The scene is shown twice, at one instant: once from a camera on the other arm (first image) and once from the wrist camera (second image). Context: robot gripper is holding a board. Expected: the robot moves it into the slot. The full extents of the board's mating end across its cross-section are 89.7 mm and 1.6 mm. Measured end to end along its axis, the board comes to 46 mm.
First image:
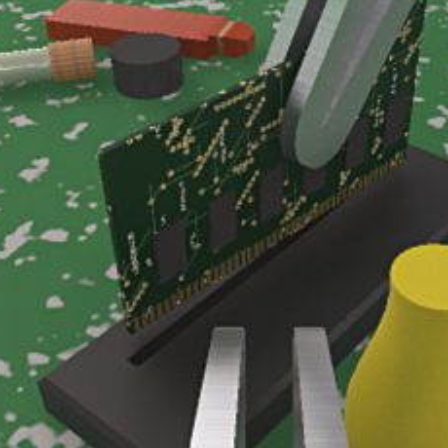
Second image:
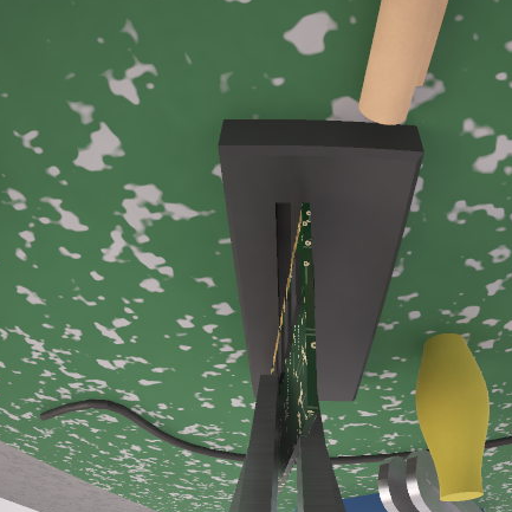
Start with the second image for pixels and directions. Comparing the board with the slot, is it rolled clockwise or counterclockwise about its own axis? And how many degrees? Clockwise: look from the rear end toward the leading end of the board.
clockwise, 6 deg

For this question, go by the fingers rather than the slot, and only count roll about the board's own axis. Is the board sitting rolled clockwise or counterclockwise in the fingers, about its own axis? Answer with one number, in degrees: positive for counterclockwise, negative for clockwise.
-6

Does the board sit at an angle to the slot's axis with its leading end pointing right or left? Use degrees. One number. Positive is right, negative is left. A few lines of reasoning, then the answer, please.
Leading end at [283, 318]
30 mm back along its center line: [283, 420]
If it were straight, that would be at [279, 420]
The difference has a component of 3.9 px right
At about 4.01 px/mm, that's 3.9 / 4.01 = 1.0 mm
Its rear end leans asin(1.0 / 30) = 2° that way, so its leading end points left
=> -2

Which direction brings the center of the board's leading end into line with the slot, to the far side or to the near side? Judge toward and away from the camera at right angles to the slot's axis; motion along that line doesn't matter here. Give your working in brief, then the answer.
The second image: leading end at [283, 318], slot at [284, 318]
The first image: leading end at [281, 237], slot at [274, 250]
Let g be the gap along the axis, d the offset away from the second image's camera, and s the offset to the right in the second image
s ≈ -0.3 mm
In the second image it looks -0.1 mm out along the axis: 0.84 g + 0.54 d = -0.1
In the first image it looks 3.1 mm out along the axis: 0.77 g - 0.48 d - 0.43 s = 3.1
Solving: g = 1.9 mm, d = -3.1 mm
=> far side

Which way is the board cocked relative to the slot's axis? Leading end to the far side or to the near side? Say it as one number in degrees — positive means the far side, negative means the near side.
0

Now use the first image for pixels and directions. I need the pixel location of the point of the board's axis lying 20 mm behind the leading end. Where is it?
[282, 168]

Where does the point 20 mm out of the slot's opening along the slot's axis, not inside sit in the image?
[272, 181]

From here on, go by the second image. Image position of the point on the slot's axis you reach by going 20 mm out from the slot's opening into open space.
[282, 382]

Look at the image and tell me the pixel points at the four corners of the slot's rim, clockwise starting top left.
[275, 204], [291, 204], [289, 385], [280, 384]

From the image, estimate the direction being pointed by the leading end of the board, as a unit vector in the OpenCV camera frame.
[0.01, -0.86, 0.52]

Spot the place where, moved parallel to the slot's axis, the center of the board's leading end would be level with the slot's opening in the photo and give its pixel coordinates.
[283, 312]

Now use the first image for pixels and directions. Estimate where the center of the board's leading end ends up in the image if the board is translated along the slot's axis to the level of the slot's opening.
[282, 243]

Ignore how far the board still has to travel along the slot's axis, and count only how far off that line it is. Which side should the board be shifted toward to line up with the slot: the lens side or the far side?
the lens side

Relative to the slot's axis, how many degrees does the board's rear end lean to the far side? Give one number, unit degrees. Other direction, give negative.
-1
